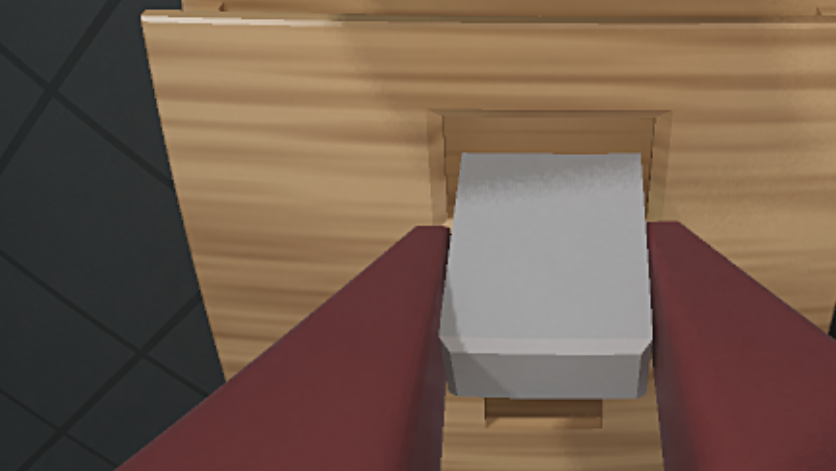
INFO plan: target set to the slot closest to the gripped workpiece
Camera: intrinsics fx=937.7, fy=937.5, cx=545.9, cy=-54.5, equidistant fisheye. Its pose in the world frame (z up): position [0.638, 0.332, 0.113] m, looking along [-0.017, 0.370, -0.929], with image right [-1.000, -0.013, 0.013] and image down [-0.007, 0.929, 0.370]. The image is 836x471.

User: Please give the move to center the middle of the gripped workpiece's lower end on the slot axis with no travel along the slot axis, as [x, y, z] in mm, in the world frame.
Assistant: [0.3, 0.5, 0.0]

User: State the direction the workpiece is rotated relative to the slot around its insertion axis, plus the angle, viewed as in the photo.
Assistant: counterclockwise, 2°

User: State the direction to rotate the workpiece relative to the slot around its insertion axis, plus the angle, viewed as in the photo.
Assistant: clockwise, 2°

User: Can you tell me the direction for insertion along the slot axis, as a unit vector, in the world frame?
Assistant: [0.00, 0.00, -1.00]

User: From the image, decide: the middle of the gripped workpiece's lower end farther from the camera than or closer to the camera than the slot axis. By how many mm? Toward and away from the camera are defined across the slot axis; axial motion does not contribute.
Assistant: closer, 0.5 mm

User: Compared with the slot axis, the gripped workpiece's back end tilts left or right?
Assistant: left

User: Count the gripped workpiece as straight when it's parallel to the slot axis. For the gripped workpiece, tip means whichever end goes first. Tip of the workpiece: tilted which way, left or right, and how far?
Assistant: 2° to the right

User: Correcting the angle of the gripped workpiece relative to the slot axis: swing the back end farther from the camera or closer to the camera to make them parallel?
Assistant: closer

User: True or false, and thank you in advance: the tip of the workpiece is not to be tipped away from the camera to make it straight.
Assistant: False

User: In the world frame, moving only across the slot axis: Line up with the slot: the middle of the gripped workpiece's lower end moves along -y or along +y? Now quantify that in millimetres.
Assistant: +y, 0.5 mm

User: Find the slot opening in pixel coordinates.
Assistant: (548, 176)

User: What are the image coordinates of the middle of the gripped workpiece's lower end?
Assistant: (552, 179)

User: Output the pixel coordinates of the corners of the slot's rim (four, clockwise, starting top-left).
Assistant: (441, 122), (656, 122), (647, 225), (447, 224)

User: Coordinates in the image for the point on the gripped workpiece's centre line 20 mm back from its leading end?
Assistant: (547, 344)

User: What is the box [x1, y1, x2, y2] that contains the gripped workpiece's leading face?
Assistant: [473, 153, 630, 203]

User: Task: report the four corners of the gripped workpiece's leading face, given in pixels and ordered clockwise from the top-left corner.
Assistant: (473, 153), (630, 153), (627, 203), (478, 202)

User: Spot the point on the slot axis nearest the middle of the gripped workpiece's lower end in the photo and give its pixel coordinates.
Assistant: (548, 183)

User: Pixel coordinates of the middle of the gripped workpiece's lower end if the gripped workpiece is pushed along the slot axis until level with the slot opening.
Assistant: (551, 173)
